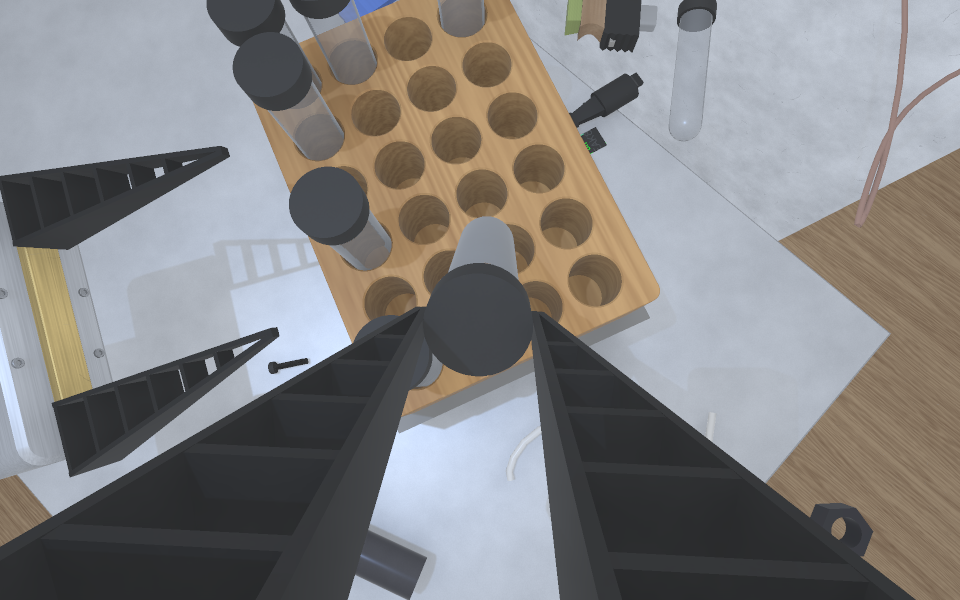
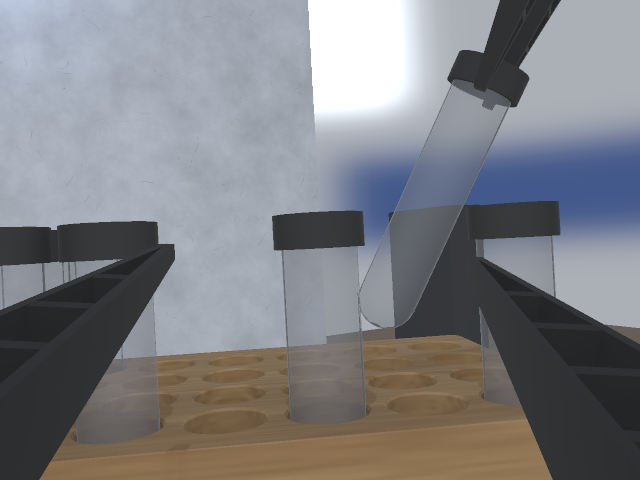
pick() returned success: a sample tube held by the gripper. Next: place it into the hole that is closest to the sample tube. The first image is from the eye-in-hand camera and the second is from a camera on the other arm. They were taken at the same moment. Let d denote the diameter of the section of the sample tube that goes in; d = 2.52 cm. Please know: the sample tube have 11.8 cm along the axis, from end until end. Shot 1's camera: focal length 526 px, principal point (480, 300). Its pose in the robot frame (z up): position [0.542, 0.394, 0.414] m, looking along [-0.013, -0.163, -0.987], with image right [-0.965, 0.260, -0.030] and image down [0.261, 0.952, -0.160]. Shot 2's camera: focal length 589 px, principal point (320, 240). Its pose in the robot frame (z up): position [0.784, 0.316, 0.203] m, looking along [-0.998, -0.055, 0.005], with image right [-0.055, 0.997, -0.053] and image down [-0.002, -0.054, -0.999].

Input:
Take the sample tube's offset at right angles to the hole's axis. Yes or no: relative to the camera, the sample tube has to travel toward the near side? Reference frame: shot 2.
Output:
No

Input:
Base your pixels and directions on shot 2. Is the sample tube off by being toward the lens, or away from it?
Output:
Toward the lens, 10.3 mm.
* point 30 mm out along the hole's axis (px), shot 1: (509, 232)
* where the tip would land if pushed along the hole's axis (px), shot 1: (487, 248)
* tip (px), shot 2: (375, 324)

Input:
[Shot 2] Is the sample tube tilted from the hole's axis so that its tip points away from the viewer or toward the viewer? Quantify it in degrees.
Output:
7° away

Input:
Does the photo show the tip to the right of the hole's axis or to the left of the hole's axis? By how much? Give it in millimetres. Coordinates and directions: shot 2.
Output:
2.9 mm left

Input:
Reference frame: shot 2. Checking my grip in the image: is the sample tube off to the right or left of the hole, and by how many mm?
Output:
Left, 2.9 mm
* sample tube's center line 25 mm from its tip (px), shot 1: (486, 249)
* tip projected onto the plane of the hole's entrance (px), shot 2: (377, 368)
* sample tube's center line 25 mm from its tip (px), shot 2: (399, 273)
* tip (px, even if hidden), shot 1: (487, 238)
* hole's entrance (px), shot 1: (508, 248)
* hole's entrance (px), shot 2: (384, 363)
